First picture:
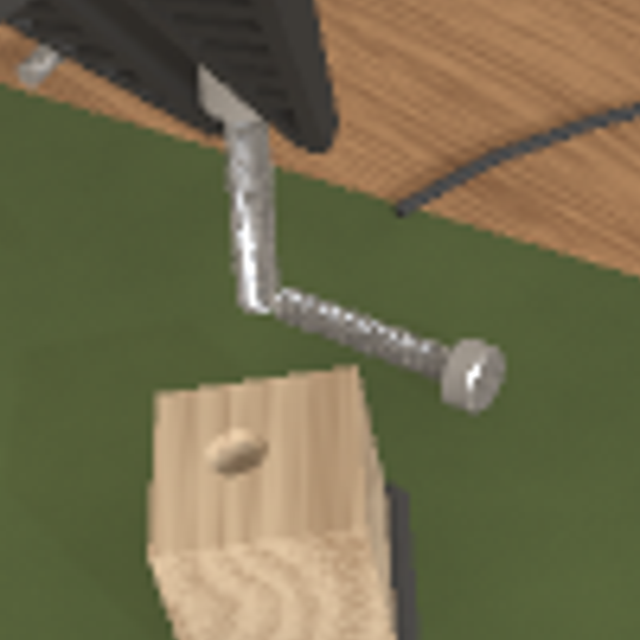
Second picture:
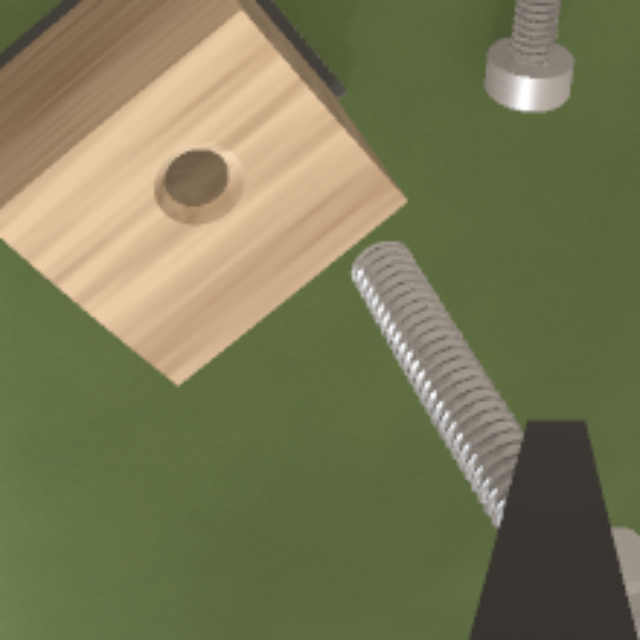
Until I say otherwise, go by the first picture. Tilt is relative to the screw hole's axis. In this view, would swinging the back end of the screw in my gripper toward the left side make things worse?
No

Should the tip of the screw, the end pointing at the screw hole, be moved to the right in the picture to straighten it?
Yes

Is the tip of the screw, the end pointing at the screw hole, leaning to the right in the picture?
No

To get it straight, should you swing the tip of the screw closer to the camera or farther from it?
closer

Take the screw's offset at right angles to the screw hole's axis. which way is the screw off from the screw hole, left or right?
right

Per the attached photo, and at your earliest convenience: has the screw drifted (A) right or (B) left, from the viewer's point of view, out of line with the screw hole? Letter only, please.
A

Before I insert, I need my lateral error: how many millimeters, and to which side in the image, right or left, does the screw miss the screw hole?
8.6 mm, right

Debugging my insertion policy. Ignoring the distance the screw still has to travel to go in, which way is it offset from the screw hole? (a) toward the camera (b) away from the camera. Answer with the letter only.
b

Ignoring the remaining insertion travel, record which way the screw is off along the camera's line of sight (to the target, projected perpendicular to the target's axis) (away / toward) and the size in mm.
Away, 8.9 mm
